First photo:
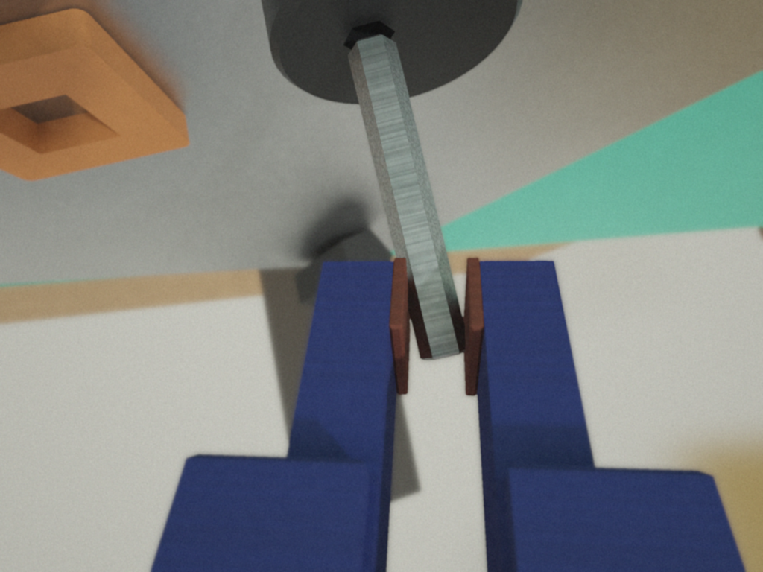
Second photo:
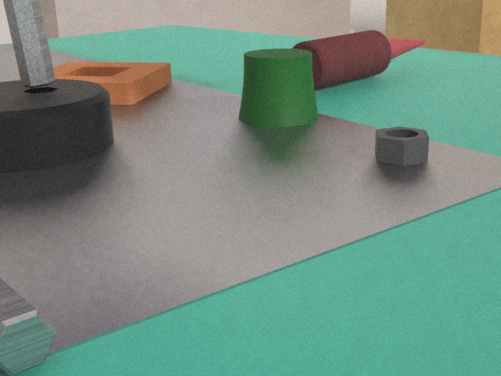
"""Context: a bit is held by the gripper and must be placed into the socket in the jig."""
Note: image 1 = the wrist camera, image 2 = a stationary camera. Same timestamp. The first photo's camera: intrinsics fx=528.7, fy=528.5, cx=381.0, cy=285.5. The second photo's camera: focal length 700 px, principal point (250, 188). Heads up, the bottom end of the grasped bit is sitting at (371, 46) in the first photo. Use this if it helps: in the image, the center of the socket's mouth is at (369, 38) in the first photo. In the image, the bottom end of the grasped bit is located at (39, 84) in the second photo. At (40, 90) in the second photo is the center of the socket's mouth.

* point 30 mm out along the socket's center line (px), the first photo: (401, 186)
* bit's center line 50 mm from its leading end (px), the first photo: (432, 302)
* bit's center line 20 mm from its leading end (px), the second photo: (24, 13)
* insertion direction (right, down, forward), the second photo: [0.03, 0.95, 0.32]
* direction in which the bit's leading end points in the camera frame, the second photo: [0.12, 0.94, 0.33]
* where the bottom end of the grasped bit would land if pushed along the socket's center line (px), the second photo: (40, 90)
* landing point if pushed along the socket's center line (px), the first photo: (369, 38)
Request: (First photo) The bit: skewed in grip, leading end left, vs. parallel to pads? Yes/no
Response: yes
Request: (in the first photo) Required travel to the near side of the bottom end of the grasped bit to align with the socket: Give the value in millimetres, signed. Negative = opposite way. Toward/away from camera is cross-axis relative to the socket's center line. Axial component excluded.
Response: 0
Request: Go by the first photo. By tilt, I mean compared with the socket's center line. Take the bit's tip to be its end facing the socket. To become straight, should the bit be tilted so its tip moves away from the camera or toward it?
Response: It should be tilted so its tip moves away from the camera.
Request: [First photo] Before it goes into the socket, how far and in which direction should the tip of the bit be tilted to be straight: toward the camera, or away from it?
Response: 5° away from the camera
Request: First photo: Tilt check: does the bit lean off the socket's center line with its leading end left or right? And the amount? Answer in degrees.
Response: left, 1 deg
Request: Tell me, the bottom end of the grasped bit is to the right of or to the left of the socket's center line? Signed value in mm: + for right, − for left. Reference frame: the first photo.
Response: 0
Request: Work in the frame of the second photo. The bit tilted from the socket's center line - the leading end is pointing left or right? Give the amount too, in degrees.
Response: right, 5 deg
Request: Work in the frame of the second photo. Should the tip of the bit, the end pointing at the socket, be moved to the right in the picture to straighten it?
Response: No
